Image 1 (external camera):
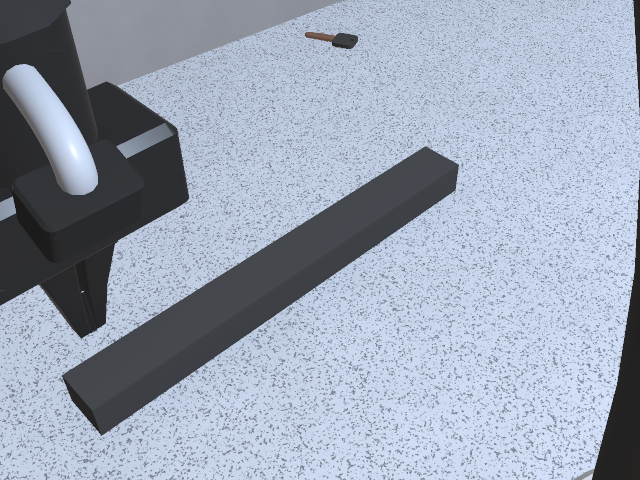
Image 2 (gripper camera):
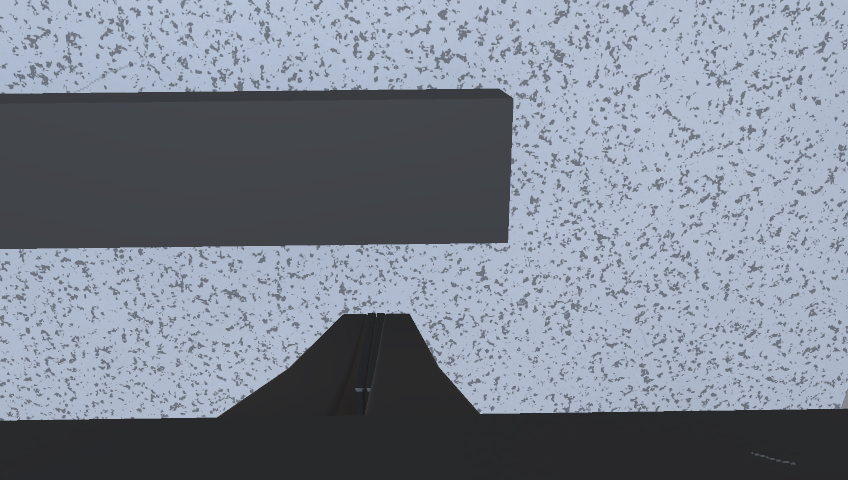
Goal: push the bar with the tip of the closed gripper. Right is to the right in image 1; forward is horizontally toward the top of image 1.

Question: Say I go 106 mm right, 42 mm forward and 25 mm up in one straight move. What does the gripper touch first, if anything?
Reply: Nothing
